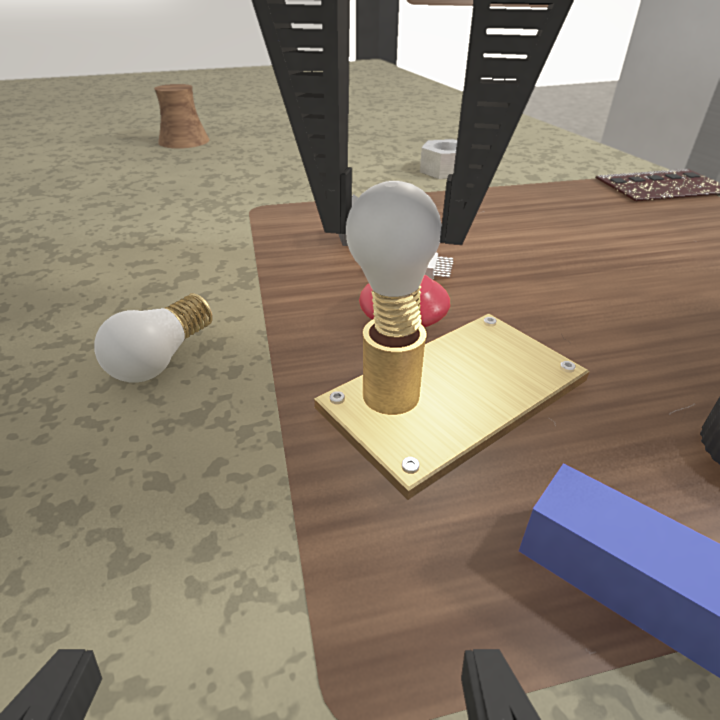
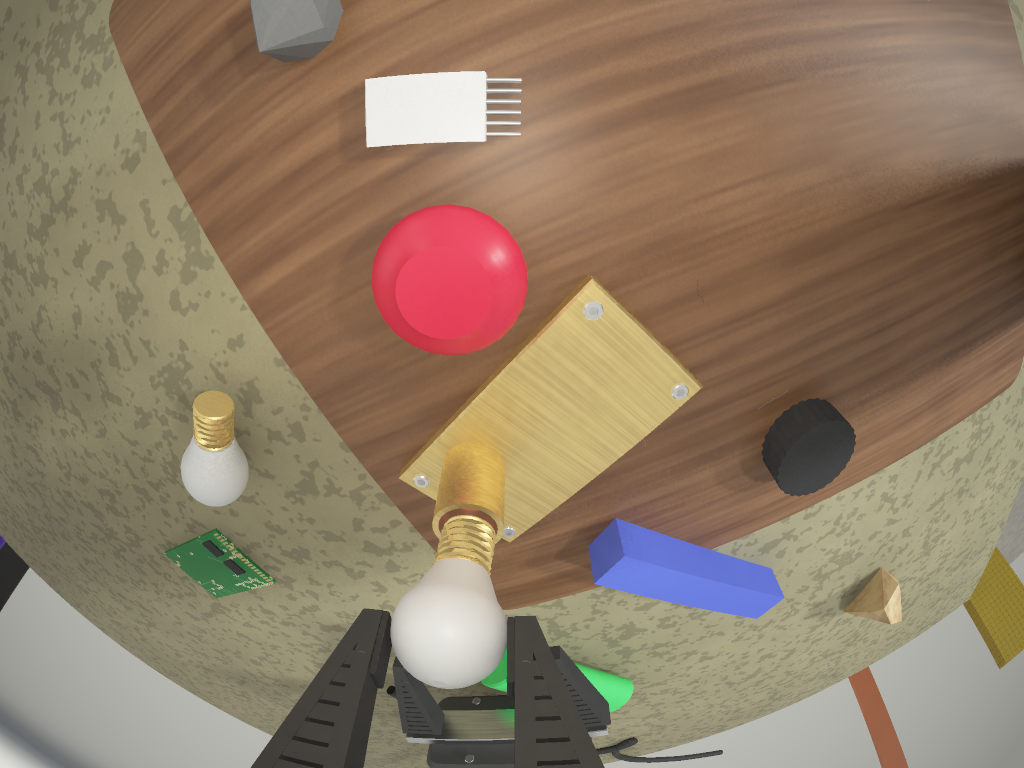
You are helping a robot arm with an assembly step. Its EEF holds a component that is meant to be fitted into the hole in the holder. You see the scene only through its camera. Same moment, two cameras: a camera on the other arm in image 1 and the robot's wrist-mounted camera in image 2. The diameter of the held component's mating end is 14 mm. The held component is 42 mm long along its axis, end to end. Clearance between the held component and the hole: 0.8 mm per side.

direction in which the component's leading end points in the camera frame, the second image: [0.08, -0.51, 0.86]
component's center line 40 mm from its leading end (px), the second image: (440, 675)
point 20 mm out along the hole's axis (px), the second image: (461, 591)
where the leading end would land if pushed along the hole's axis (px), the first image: (397, 330)
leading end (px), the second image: (469, 531)

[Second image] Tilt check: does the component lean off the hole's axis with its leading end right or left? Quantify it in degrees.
right, 5°
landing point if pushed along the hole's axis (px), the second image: (470, 525)

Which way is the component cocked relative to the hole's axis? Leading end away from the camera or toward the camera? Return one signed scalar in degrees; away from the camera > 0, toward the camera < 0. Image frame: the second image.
-1
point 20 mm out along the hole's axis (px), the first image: (397, 272)
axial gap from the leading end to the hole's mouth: 2.1 mm
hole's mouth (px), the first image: (394, 332)
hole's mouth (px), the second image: (467, 528)

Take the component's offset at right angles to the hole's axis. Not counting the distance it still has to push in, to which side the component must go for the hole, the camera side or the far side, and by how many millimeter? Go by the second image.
To the far side, 1.2 mm.
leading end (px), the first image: (397, 325)
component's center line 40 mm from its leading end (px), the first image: (391, 192)

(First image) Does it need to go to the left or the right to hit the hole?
left

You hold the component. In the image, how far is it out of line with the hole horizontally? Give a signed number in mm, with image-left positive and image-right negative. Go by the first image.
-0.8 mm
